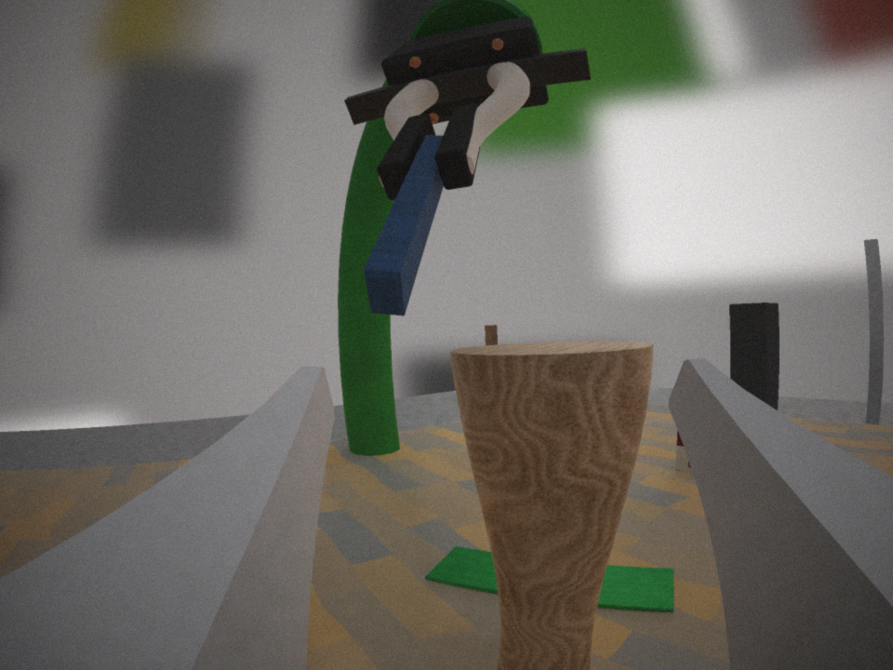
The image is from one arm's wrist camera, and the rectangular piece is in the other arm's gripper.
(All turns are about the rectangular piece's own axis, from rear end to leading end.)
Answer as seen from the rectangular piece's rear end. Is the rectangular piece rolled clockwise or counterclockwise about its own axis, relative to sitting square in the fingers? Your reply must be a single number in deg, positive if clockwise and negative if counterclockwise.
-15

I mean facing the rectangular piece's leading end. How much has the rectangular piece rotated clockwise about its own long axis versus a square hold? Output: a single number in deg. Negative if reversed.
+15

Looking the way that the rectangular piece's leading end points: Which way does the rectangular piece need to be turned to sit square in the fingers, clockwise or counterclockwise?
clockwise
